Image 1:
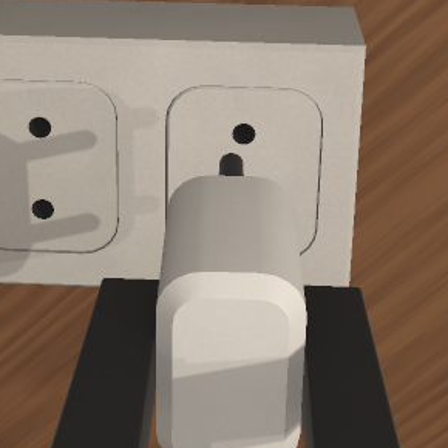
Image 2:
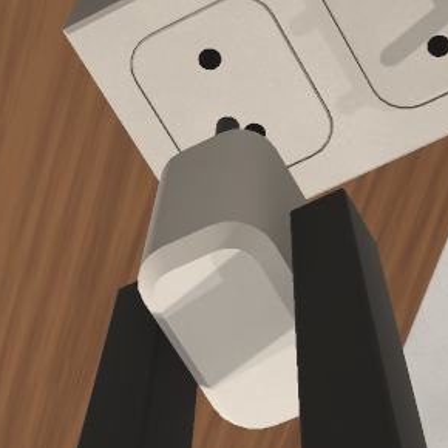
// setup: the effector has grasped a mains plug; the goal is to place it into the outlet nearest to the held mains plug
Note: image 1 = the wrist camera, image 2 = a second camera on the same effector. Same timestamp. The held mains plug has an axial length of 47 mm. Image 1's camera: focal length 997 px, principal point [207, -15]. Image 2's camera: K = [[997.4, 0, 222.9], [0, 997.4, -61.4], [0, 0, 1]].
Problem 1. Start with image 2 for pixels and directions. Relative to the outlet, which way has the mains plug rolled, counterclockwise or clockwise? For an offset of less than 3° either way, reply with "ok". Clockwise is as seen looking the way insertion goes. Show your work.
Across its tip, its midline runs from [242, 171] to [262, 162]
Matched to the outlet, that would run from [242, 171] to [262, 162]
So it's rolled about 0°
Answer: ok
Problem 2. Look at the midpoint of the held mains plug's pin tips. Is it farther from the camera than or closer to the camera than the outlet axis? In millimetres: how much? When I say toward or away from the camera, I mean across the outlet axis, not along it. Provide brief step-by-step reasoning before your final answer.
Image 2: tip at [252, 167], outlet at [232, 96]
Image 1: tip at [230, 208], outlet at [242, 175]
Let g be the gap along the axis, d the offset away from image 2's camera, and s the offset to the right in image 2
s ≈ 4.6 mm
In image 2 it looks 12.6 mm out along the axis: 0.45 g + 0.89 d - 0.02 s = 12.6
In image 1 it looks 6.0 mm out along the axis: 0.47 g - 0.75 d - 0.46 s = 6.0
Solving: g = 22.2 mm, d = 3.1 mm
Answer: 3.1 mm farther
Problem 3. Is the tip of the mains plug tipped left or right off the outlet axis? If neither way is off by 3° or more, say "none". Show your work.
Tip at [252, 167]
30 mm back along its center line: [247, 265]
If it were straight, that would be at [250, 266]
The difference has a component of 3.9 px left
At about 6.4 px/mm, that's 3.9 / 6.4 = 0.6 mm
Its back end leans asin(0.6 / 30) = 1° that way, so its tip points right
Answer: none
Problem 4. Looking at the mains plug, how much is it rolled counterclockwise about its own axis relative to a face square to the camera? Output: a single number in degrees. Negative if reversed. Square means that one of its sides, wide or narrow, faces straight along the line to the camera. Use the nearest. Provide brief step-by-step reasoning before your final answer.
Across its tip, its midline runs from [242, 171] to [262, 162]
Square to the camera, that would run from [241, 166] to [264, 167]
So it's rolled about 31° counterclockwise
Answer: 31
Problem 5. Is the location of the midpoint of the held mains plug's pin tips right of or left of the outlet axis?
Right
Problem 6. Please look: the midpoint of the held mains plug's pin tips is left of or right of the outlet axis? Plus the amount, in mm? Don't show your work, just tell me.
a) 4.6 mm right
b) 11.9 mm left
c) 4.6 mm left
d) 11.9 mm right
a
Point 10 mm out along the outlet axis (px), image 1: [242, 200]
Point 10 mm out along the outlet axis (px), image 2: [230, 119]
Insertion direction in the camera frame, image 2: [0.04, -0.30, 0.95]
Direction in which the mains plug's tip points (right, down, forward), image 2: [0.06, -0.30, 0.95]
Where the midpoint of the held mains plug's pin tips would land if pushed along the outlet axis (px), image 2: [253, 111]
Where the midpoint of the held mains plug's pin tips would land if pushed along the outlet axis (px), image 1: [231, 153]
